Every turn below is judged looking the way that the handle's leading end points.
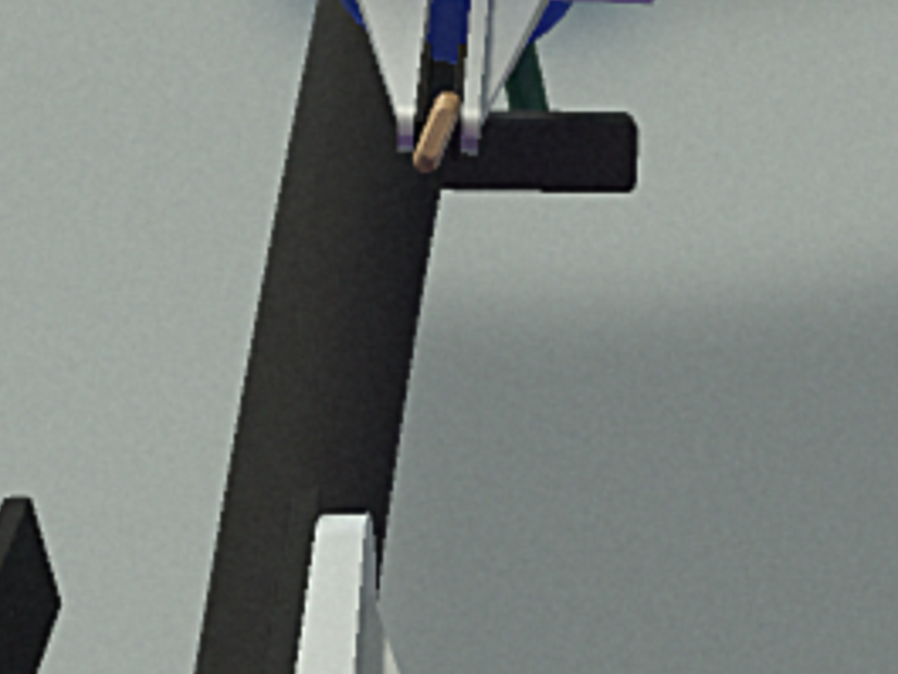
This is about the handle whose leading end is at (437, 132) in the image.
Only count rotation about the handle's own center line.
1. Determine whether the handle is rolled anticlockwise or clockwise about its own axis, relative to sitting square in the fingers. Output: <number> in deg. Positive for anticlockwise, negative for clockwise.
+20
